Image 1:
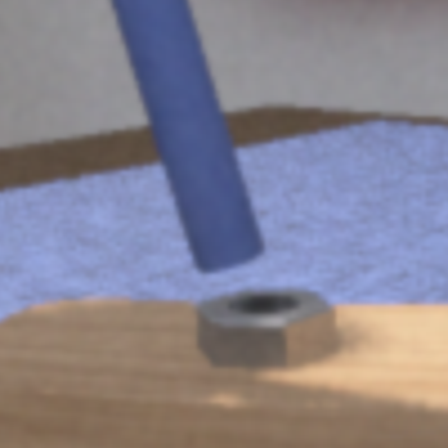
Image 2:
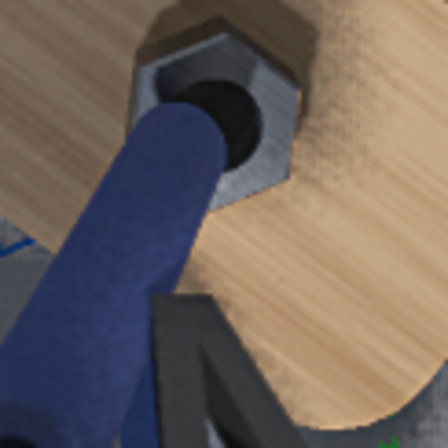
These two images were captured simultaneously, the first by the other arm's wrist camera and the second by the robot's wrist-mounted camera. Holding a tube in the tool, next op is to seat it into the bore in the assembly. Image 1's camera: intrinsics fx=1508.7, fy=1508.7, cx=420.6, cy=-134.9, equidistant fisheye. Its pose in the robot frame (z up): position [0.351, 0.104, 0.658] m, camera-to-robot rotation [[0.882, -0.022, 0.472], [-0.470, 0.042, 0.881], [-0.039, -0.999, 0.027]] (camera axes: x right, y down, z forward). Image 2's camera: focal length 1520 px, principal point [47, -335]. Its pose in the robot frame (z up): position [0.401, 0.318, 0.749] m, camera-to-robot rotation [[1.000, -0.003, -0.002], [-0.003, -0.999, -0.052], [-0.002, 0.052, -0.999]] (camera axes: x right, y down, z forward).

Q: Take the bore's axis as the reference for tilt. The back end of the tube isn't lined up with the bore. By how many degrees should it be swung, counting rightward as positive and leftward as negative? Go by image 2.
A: +14°

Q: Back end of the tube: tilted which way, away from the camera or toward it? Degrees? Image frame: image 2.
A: Toward the camera, 4°

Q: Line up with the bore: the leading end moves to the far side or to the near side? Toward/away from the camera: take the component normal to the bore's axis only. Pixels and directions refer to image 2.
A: Far side
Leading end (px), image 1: [230, 257]
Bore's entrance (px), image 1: [264, 304]
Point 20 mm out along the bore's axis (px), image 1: [255, 140]
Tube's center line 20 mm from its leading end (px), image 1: [180, 99]
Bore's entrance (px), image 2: [214, 126]
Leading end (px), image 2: [177, 150]
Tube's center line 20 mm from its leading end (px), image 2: [131, 242]
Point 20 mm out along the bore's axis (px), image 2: [242, 216]
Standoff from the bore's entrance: 6.2 mm
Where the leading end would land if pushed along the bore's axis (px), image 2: [172, 125]
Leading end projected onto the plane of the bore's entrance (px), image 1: [233, 308]
